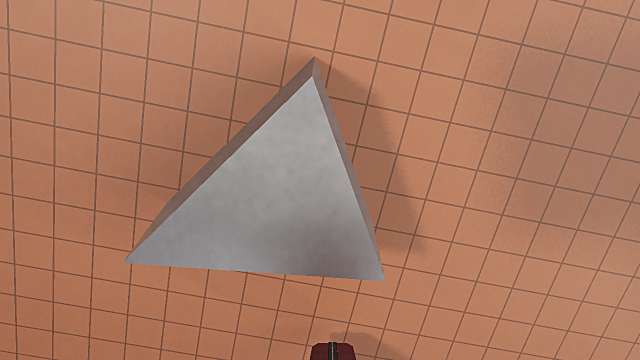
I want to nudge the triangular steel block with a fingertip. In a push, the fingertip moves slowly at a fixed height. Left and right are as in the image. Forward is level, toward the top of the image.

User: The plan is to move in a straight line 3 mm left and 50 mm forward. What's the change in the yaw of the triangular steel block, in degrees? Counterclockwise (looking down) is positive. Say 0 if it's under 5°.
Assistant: 26
